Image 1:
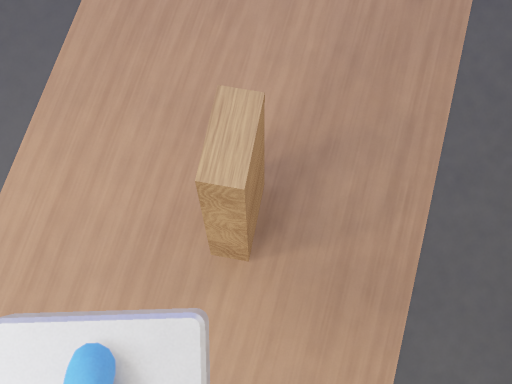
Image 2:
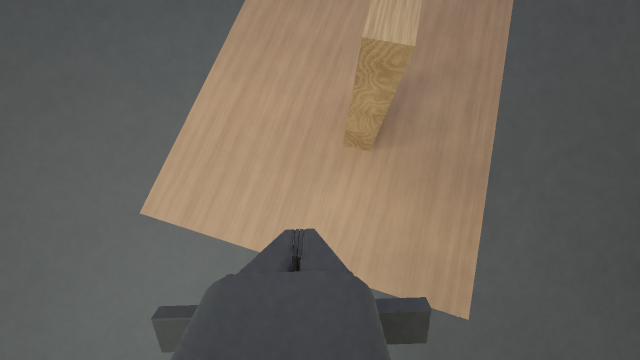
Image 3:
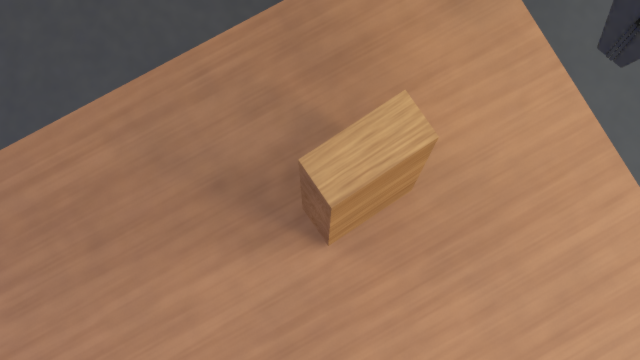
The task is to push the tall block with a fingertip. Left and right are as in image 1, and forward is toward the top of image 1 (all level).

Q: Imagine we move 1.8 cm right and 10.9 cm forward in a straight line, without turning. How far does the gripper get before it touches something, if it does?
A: About 9.7 cm
